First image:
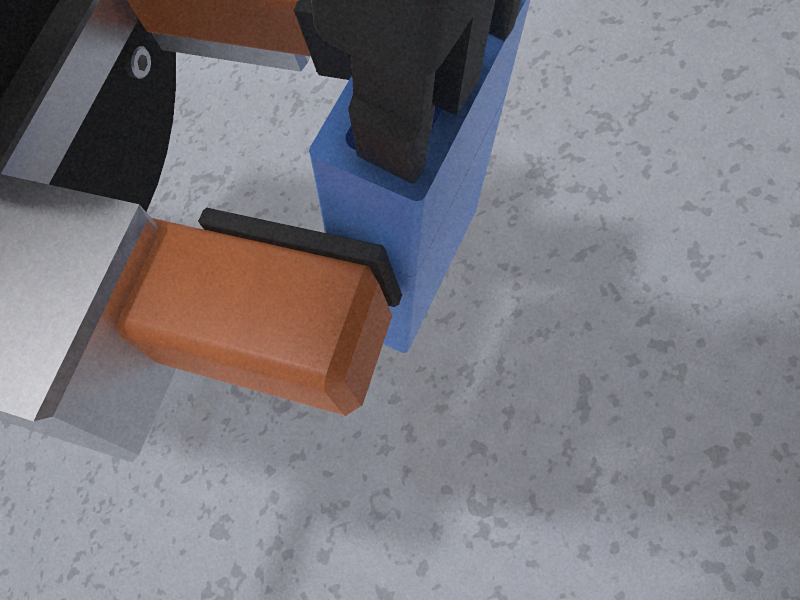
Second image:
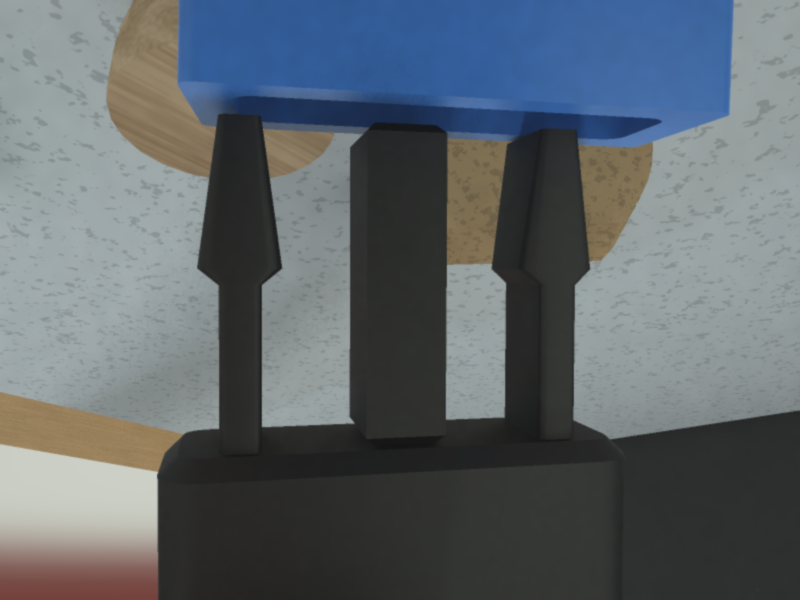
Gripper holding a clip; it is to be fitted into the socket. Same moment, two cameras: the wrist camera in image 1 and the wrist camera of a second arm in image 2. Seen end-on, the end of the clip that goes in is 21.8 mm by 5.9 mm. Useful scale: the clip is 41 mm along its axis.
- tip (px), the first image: (438, 87)
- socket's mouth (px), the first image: (427, 60)
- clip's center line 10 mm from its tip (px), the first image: (447, 9)
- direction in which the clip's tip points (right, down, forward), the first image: [-0.02, 0.35, 0.94]
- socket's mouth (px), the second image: (446, 120)
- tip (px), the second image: (396, 131)
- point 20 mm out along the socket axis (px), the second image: (436, 485)
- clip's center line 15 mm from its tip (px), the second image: (395, 394)
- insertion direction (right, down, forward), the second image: [0.03, -1.00, -0.03]
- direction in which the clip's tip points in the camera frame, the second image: [0.00, -1.00, -0.03]
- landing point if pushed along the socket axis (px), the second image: (396, 125)
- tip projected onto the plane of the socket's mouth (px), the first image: (437, 89)

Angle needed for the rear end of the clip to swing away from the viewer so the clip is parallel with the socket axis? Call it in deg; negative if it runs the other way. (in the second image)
0

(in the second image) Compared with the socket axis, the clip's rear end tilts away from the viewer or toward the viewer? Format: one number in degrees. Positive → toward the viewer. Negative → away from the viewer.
0

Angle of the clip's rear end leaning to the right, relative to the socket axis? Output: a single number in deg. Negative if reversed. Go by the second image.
1

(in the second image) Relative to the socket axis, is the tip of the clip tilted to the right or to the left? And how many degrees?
1° left

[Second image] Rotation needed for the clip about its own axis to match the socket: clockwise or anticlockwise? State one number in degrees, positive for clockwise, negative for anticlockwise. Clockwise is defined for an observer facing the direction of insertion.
-4

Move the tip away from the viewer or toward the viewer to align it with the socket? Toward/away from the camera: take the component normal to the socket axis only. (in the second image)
toward

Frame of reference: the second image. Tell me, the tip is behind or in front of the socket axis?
behind

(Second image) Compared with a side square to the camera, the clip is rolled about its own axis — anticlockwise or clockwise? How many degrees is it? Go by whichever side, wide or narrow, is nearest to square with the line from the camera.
12° clockwise

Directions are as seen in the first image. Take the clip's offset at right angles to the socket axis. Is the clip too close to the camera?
Yes.

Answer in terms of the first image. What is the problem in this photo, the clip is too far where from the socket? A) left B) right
B

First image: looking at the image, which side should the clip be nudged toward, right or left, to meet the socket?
left

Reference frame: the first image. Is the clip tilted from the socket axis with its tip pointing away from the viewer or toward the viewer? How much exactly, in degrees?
1° toward
